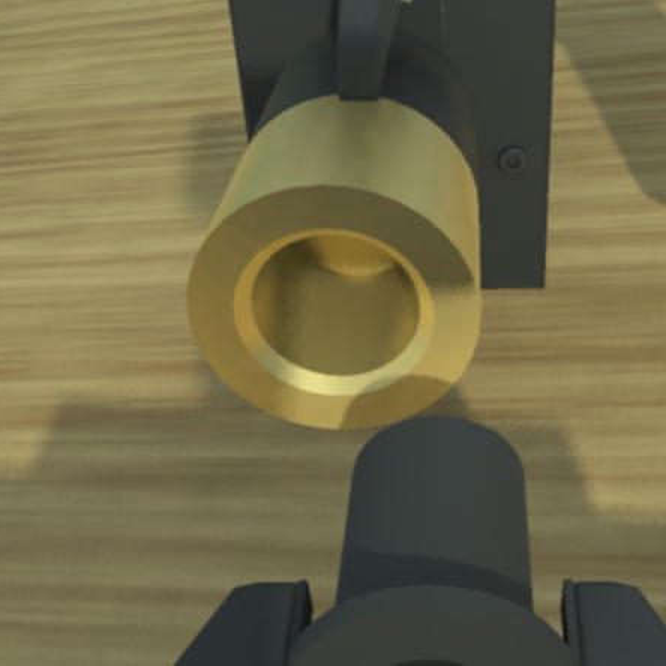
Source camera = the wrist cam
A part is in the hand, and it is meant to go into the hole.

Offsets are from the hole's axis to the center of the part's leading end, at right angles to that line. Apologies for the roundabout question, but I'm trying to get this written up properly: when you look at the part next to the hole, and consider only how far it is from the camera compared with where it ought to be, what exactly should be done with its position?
Move it closer to the camera

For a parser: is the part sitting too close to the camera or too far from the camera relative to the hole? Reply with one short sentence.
It is too far from the camera.

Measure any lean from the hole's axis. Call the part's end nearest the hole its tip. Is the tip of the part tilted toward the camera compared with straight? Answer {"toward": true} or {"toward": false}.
{"toward": true}

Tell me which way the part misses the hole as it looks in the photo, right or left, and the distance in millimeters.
Right, 11.7 millimeters

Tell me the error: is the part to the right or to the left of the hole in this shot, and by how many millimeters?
To the right, 11.7 millimeters

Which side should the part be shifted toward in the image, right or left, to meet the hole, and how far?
Left, 11.7 mm
